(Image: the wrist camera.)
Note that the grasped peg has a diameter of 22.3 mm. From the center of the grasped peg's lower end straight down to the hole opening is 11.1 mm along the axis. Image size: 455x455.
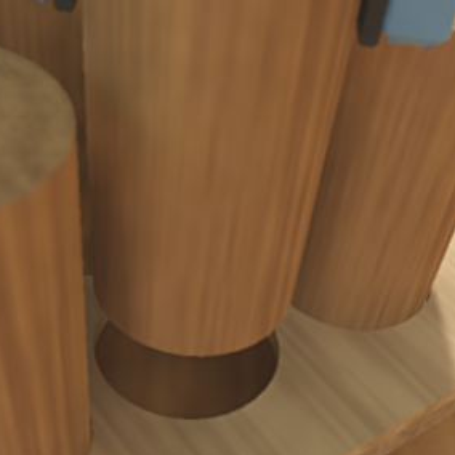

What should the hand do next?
It's lined up and straight, so push it straight in.
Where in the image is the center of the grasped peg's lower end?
(193, 279)
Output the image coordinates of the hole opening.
(187, 343)
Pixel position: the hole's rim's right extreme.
(279, 352)
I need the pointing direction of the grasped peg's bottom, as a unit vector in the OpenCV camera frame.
[-0.09, 0.61, 0.79]
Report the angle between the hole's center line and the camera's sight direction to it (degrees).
41
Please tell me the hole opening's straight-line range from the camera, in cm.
10.3 cm
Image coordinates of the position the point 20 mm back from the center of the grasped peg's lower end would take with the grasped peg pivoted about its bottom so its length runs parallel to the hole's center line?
(208, 126)
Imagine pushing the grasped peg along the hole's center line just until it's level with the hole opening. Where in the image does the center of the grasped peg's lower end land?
(187, 343)
